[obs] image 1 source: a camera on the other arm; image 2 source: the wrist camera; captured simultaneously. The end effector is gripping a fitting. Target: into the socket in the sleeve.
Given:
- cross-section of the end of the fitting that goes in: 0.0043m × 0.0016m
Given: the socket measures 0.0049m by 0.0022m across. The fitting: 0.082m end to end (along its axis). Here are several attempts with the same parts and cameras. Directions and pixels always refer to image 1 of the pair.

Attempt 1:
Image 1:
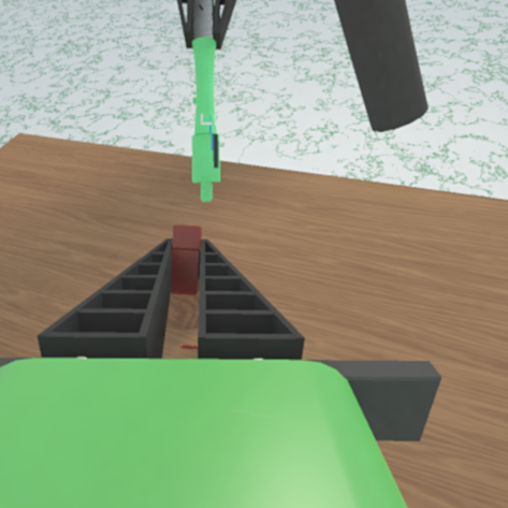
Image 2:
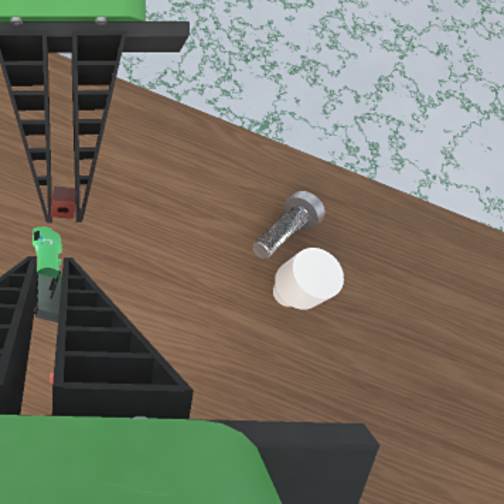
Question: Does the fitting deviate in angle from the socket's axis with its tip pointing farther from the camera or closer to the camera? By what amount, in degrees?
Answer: farther, 2°

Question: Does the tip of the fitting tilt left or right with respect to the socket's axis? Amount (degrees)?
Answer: right, 4°

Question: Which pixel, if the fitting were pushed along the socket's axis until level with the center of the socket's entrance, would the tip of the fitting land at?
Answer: (205, 226)

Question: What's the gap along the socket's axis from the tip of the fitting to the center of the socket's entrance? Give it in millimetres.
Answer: 9.5 mm

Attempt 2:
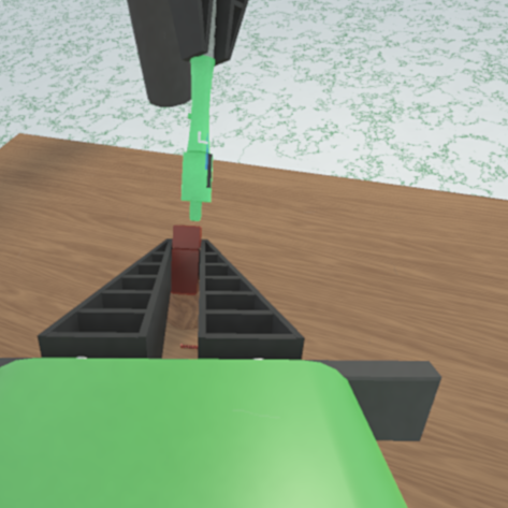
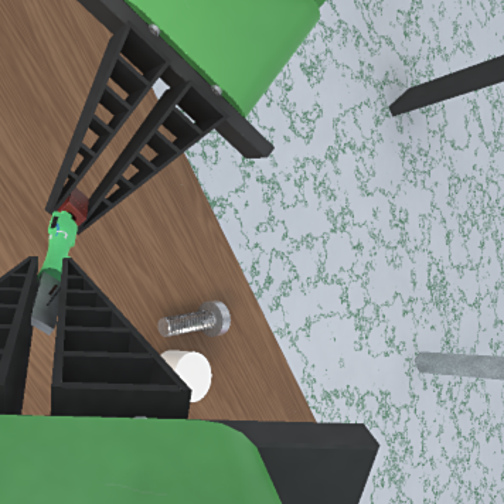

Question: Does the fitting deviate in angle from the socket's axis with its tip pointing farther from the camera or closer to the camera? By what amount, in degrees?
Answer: 0°

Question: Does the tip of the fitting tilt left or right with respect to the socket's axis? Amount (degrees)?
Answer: 0°

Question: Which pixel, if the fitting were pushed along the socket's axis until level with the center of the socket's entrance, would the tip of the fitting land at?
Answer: (194, 225)

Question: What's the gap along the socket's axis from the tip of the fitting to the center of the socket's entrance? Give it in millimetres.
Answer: 1.8 mm

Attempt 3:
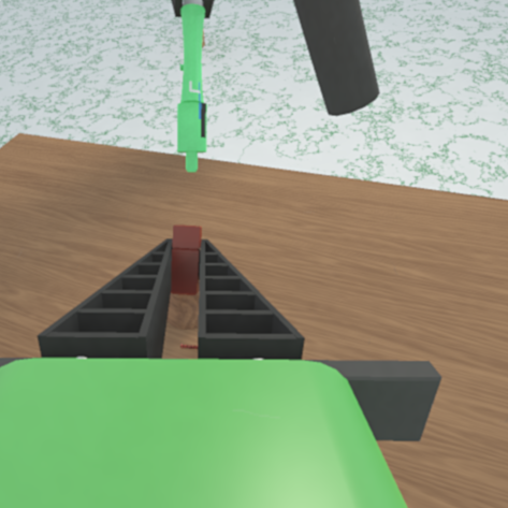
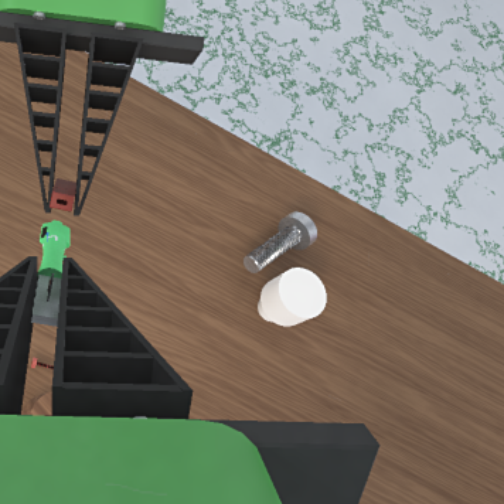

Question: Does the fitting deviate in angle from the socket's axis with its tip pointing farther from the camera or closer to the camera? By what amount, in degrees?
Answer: farther, 1°

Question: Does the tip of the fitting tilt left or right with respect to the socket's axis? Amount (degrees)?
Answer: right, 2°

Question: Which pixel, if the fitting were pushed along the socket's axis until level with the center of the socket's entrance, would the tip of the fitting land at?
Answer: (189, 225)

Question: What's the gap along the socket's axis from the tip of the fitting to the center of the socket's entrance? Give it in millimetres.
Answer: 19.8 mm

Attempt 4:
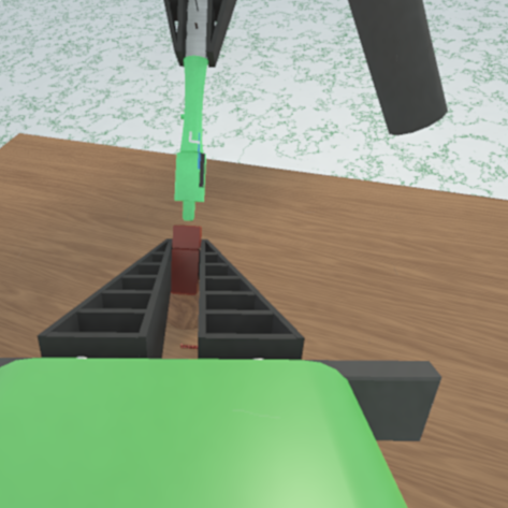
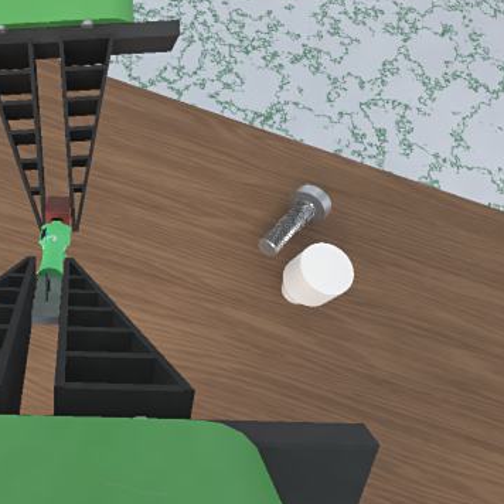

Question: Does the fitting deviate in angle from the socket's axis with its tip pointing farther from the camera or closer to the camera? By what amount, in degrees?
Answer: 0°

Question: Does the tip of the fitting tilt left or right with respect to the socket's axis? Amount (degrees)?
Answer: 0°

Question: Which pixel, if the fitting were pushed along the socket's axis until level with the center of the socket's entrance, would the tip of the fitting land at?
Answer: (188, 225)

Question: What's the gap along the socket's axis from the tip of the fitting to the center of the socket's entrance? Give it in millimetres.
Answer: 1.8 mm
